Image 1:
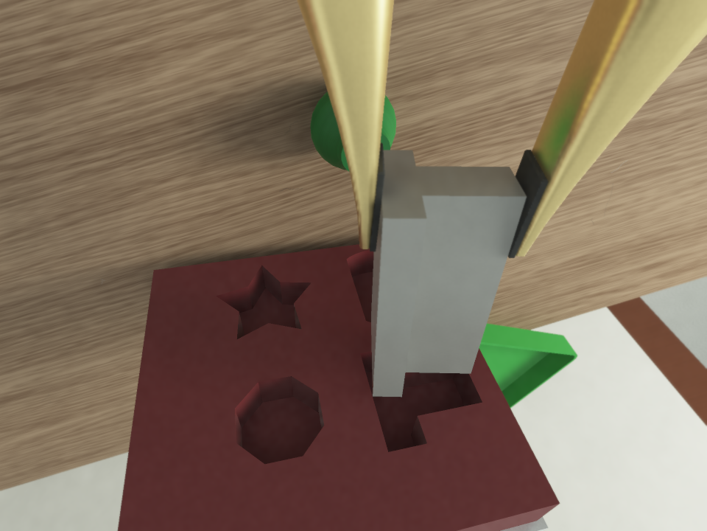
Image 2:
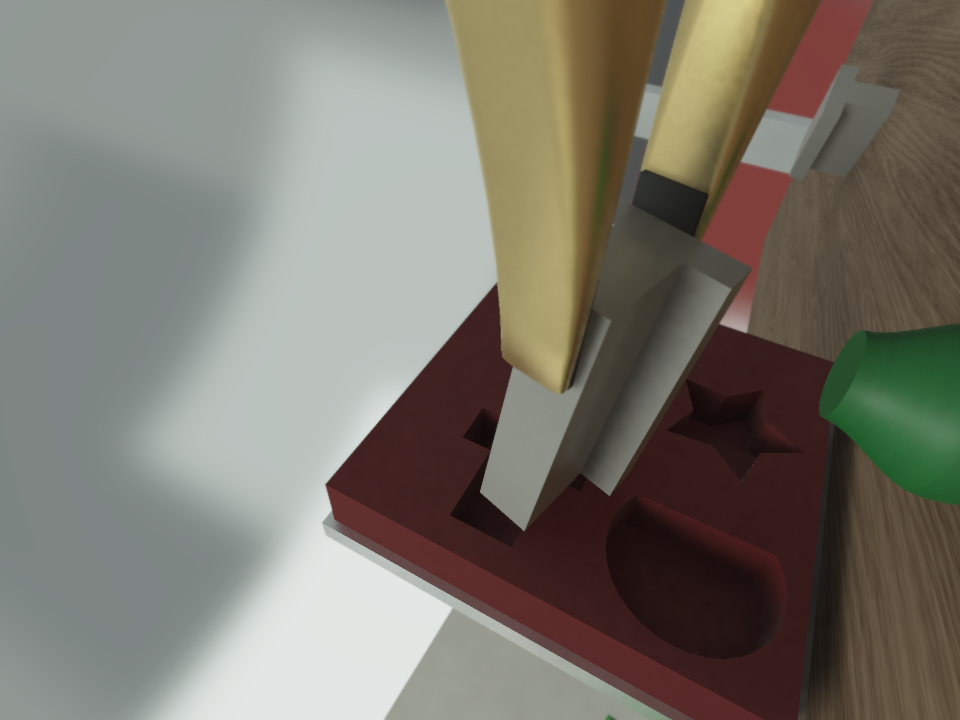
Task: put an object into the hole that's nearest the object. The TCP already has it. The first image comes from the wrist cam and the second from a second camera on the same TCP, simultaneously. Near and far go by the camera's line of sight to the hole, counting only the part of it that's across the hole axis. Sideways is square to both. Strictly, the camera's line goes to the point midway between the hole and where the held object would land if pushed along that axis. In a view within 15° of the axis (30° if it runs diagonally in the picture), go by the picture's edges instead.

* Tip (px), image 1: x=419, y=355
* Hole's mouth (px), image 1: x=423, y=388
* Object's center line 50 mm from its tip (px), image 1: x=436, y=252
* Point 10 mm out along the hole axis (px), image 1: x=427, y=375
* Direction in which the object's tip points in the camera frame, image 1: [0.01, 0.76, 0.65]
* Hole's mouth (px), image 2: x=511, y=477
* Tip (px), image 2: x=542, y=471
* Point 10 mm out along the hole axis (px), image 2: x=514, y=458
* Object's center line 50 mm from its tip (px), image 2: x=591, y=347
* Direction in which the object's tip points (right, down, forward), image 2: [-0.13, 0.68, 0.72]
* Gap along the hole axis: 10 mm
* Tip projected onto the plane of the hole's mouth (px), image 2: x=538, y=489
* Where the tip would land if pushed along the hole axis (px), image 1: x=415, y=368
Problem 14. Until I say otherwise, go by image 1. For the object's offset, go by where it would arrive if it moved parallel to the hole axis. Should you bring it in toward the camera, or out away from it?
In toward the camera
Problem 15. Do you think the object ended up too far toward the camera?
No
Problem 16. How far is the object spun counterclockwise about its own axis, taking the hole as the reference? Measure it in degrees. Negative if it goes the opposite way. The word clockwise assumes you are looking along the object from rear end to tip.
-14
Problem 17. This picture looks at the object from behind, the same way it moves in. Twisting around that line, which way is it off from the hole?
Clockwise.
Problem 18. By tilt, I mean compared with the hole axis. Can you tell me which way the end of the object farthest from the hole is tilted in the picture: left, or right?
Left
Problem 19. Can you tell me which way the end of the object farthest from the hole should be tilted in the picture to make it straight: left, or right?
Right
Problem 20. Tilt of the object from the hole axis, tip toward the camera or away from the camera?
Toward
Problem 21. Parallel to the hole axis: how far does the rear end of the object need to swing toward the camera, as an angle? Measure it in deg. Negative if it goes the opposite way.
3
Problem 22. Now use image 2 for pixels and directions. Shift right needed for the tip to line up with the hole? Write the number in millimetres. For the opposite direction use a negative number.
-9
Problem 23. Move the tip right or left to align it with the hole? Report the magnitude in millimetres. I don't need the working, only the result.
Left, 9 mm
